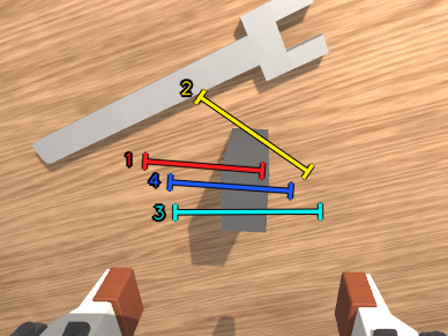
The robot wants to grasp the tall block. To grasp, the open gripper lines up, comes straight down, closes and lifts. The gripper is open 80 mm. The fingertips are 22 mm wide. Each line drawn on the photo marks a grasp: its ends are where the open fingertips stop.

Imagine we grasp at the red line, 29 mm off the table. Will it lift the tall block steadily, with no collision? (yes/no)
no
